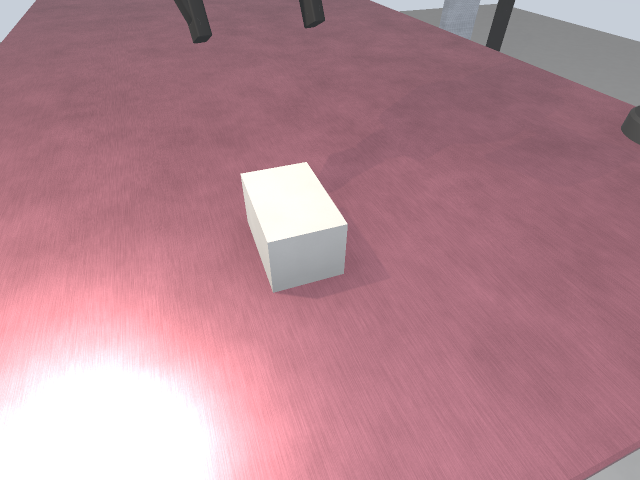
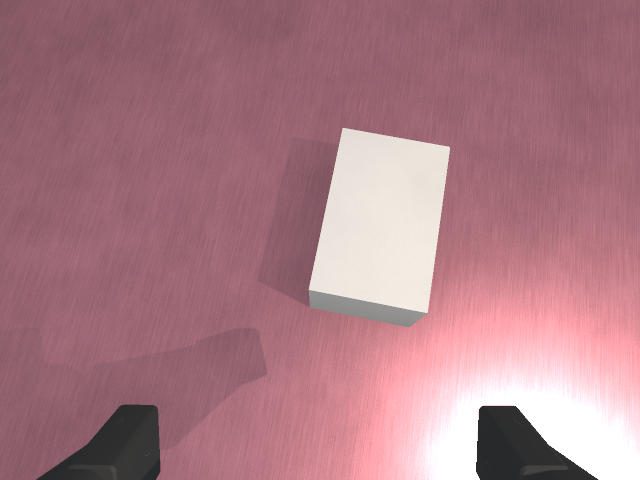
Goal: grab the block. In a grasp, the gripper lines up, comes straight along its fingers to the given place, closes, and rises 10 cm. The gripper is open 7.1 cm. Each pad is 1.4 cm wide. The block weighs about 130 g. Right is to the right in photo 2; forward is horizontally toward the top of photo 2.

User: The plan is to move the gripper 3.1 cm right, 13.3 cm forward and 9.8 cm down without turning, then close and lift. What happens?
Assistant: It slips out as the fingers close.
